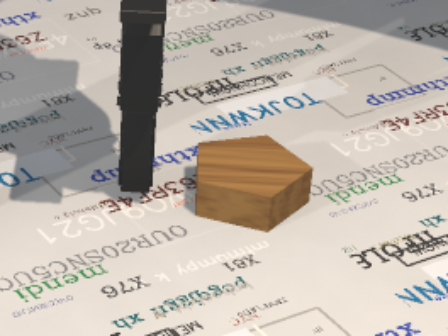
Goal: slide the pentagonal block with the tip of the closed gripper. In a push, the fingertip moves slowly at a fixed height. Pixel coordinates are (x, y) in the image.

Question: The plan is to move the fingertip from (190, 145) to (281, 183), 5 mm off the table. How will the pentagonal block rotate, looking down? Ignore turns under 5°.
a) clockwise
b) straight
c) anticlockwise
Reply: a

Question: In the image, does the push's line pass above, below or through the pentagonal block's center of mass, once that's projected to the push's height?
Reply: Above it

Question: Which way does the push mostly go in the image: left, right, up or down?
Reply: right
